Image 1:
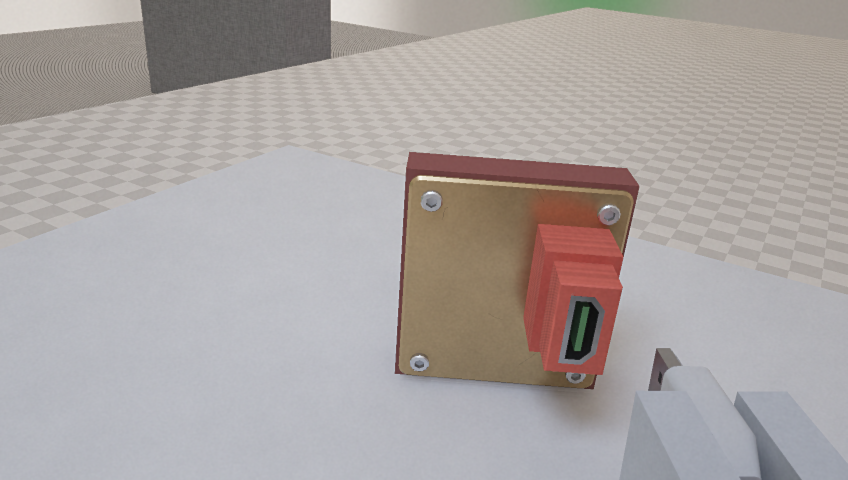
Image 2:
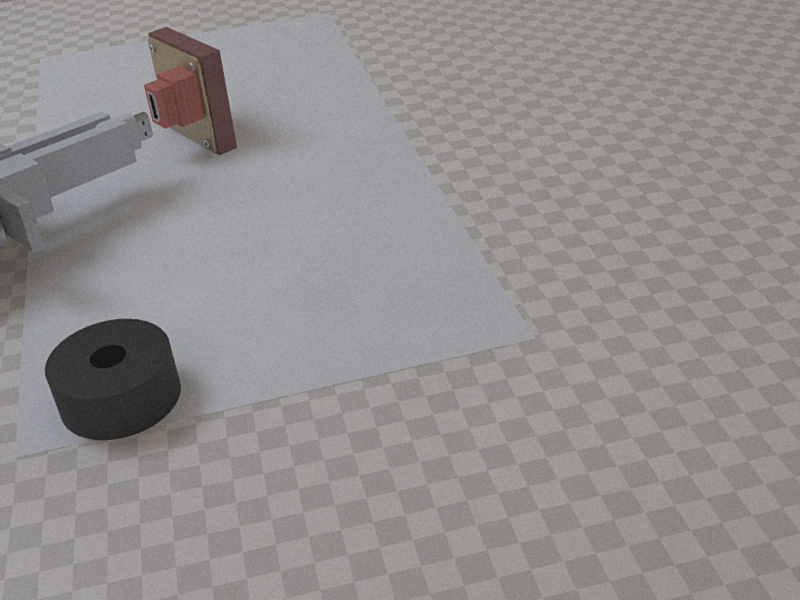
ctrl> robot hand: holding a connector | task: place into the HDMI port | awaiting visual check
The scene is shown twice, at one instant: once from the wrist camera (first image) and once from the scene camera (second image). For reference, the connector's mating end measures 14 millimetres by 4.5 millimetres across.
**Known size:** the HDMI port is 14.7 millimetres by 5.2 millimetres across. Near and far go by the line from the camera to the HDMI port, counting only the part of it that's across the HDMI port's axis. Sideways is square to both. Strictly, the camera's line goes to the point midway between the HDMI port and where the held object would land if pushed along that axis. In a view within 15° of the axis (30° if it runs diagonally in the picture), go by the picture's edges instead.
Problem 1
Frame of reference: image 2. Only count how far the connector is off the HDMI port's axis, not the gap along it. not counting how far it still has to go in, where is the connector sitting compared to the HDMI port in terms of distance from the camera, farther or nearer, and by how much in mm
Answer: nearer, 11.5 mm
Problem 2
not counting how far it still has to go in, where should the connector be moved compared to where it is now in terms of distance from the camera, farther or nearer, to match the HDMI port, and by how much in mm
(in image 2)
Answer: farther, 11.5 mm
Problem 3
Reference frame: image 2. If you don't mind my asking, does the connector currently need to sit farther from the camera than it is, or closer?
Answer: farther
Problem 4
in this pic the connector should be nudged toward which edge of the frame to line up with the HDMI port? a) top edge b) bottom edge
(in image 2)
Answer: a
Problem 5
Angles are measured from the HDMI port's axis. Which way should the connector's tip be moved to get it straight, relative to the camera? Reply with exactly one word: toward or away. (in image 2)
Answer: toward
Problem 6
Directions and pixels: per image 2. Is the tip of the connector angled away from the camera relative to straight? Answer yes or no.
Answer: yes
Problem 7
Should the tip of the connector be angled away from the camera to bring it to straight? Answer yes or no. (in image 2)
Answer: no
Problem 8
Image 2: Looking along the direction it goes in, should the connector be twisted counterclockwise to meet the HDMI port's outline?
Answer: No.
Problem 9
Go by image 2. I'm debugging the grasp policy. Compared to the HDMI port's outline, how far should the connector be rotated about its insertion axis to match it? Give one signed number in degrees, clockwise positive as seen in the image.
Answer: 3°
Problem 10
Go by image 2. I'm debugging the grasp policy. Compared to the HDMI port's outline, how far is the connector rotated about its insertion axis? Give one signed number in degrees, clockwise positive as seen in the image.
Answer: -3°
